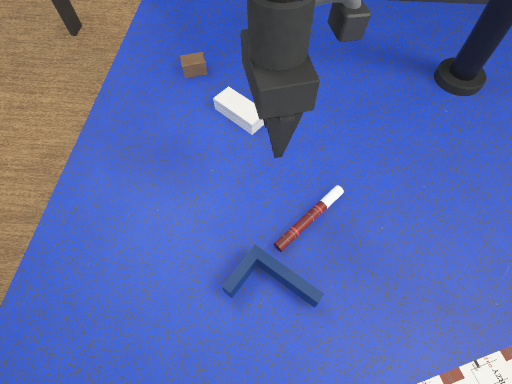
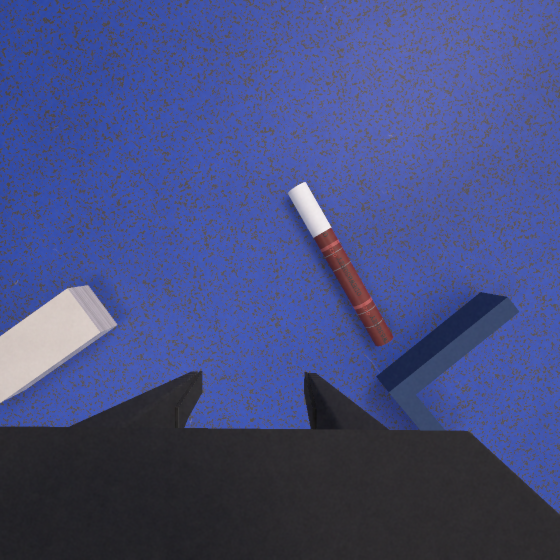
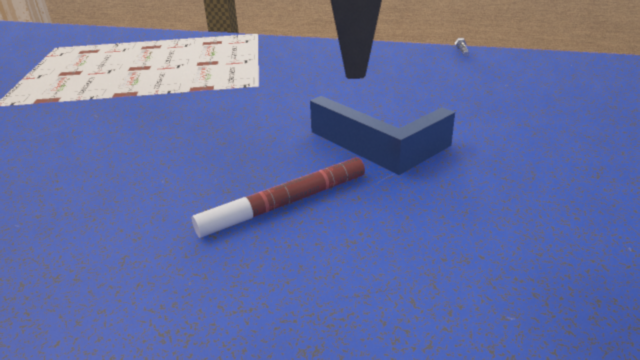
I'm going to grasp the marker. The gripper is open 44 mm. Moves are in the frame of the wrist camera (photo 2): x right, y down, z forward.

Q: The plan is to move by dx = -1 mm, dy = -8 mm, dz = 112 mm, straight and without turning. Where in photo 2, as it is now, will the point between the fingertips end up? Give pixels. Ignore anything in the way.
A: [264, 327]

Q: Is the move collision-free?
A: Yes.
